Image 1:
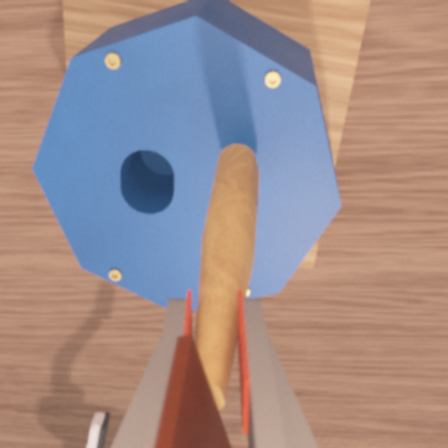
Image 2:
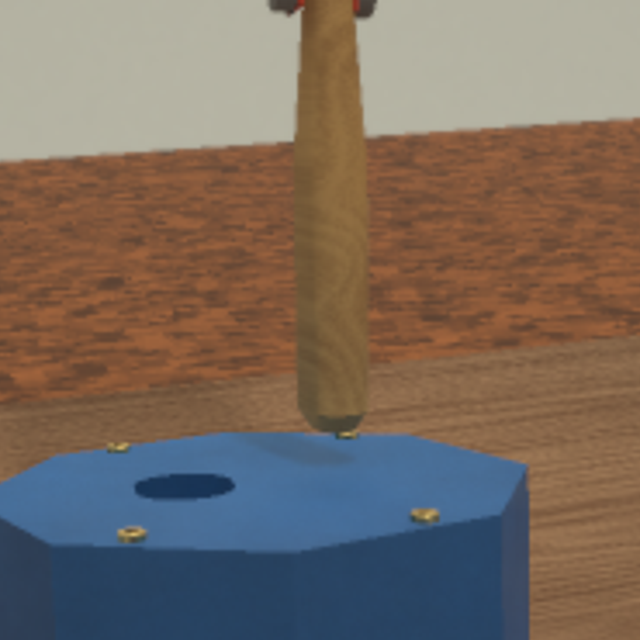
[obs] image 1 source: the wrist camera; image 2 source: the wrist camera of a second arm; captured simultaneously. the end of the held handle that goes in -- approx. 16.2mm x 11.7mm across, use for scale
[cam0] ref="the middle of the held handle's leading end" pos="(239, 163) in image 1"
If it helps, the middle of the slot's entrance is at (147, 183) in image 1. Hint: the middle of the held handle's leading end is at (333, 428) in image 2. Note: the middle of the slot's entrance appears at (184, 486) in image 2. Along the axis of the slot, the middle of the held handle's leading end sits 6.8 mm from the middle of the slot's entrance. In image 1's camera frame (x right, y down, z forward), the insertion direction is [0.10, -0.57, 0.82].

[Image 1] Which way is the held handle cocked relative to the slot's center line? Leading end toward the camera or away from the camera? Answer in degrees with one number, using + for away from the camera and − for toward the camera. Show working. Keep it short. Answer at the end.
Leading end at (239, 163)
50 mm back along its center line: (228, 248)
If it were straight, that would be at (226, 240)
The difference has a component of 7.0 px away from the camera
At about 3.65 px/mm, that's 7.0 / 3.65 = 1.9 mm
Its rear end leans asin(1.9 / 50) = 2° that way, so its leading end points toward the camera
Answer: -2
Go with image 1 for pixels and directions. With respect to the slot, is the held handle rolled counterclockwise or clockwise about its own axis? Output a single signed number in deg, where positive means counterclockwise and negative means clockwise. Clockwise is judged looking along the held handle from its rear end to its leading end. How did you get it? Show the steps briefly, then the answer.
Across its leading end, its midline runs from (228, 166) to (250, 161)
Matched to the slot, that would run from (228, 162) to (250, 165)
So it's rolled about 19° counterclockwise
Answer: 19
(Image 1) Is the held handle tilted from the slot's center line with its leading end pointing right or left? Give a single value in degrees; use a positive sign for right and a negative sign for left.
-1
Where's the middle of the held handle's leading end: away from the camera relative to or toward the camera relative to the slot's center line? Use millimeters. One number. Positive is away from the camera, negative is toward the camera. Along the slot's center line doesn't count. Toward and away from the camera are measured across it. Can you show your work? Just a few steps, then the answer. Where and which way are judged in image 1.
Image 1: leading end at (239, 163), slot at (147, 183)
Image 2: leading end at (333, 428), slot at (184, 486)
Let g be the gap along the axis, d the offset away from image 1's camera, and s the offset to the right in image 1
s ≈ 26.1 mm
In image 1 it looks -18.0 mm out along the axis: 0.43 g + 0.89 d - 0.13 s = -18.0
In image 2 it looks 9.8 mm out along the axis: 0.98 g - 0.21 d - 0.04 s = 9.8
Solving: g = 6.8 mm, d = -19.7 mm
Answer: -19.7
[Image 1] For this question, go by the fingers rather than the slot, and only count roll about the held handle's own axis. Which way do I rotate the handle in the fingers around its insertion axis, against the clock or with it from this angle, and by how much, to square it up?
With the clock, 14°
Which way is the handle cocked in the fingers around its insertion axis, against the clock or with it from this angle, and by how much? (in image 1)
Against the clock, 14°
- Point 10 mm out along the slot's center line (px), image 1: (141, 195)
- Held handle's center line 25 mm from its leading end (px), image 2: (331, 299)
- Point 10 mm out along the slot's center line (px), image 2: (181, 432)
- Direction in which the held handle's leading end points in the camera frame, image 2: [0.02, 0.98, 0.20]
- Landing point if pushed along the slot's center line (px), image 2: (334, 462)
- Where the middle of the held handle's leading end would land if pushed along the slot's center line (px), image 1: (240, 156)
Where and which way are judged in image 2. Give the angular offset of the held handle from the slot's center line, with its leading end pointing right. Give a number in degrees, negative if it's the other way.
-1
